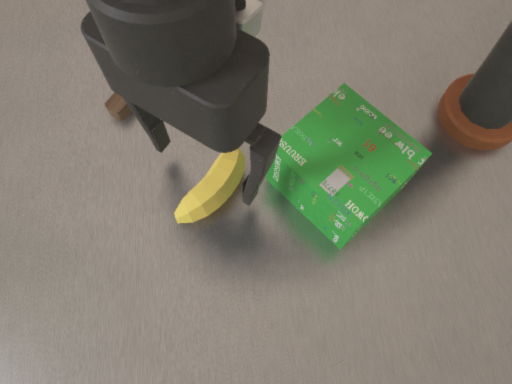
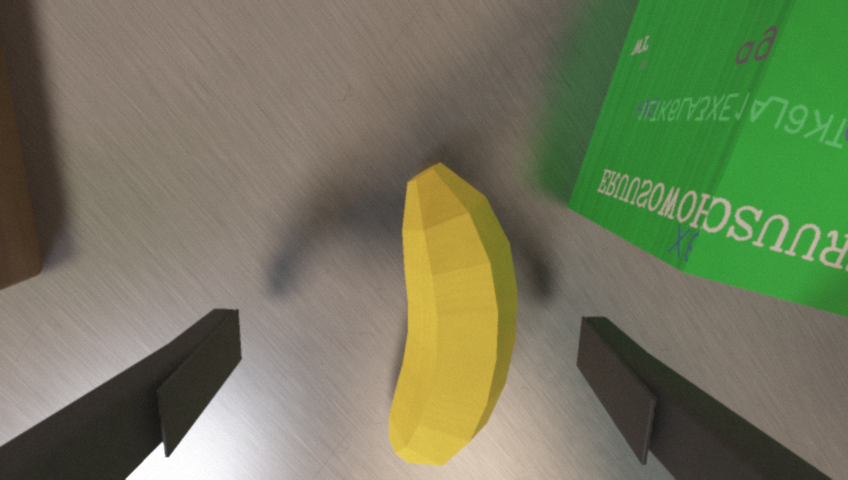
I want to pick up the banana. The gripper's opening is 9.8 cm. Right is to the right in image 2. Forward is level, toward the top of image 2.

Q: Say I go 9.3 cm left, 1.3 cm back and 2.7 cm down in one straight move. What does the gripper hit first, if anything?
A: The banana
